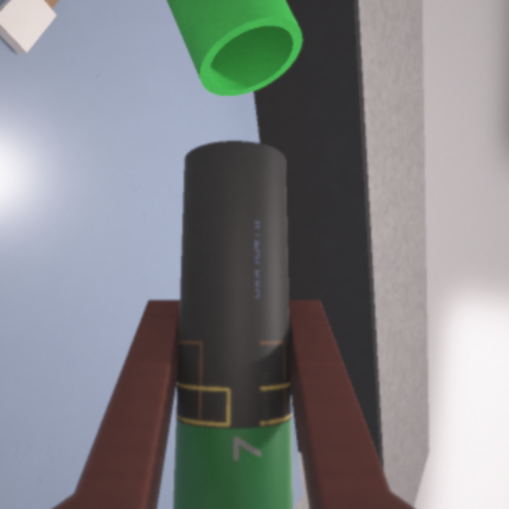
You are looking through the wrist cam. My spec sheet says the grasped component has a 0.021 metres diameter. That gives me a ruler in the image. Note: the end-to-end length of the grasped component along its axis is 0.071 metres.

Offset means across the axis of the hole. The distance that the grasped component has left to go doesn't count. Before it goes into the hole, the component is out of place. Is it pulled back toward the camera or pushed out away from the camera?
Pulled back
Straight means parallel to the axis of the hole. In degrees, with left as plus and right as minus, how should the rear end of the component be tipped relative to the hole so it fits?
-21.6°
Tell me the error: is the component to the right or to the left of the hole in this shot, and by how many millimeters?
To the left, 12.3 millimeters
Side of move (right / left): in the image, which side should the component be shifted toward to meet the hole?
Right
